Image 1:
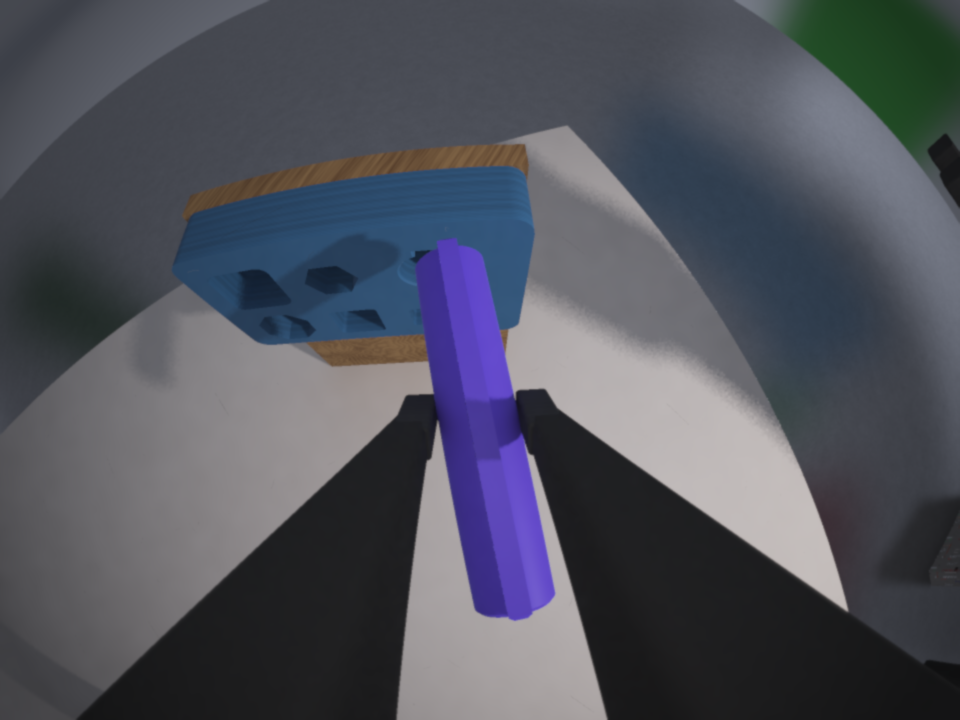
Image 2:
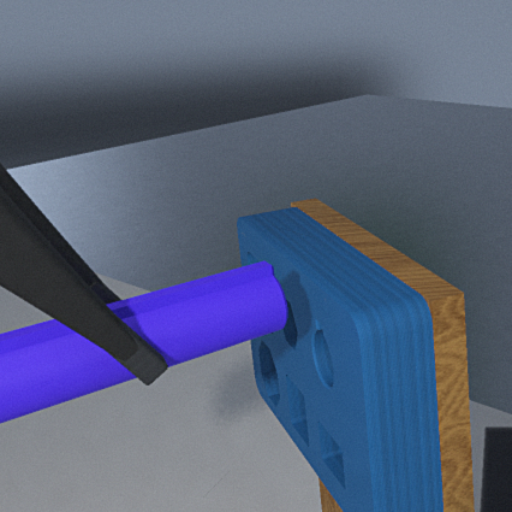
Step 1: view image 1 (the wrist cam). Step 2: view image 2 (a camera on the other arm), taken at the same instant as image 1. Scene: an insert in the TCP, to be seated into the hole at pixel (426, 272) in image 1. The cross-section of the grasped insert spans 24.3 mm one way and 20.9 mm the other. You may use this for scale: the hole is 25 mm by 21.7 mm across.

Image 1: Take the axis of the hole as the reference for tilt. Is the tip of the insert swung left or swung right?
It's swung left.

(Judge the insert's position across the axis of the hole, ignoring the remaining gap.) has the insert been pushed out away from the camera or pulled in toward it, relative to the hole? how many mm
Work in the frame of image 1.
pulled in toward the camera, 33.5 mm

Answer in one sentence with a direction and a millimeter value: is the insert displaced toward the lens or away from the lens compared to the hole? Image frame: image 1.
It is displaced 33.5 mm toward the lens.
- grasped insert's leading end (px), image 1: (448, 263)
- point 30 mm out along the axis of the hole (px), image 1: (425, 341)
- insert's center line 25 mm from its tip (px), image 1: (462, 337)
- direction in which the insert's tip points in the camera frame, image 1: [-0.19, -0.93, 0.30]
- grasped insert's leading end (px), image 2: (275, 299)
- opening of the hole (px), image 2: (322, 358)
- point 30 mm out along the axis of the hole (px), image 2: (241, 381)
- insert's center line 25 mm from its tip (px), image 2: (203, 321)
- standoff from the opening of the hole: 1.80 cm
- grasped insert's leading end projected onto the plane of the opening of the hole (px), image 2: (325, 287)
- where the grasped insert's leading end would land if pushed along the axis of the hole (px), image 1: (448, 218)

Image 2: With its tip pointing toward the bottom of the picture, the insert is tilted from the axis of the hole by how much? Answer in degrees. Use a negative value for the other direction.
-4

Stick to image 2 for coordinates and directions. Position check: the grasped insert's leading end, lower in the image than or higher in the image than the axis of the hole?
higher

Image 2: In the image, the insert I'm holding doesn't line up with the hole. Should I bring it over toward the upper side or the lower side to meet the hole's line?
lower
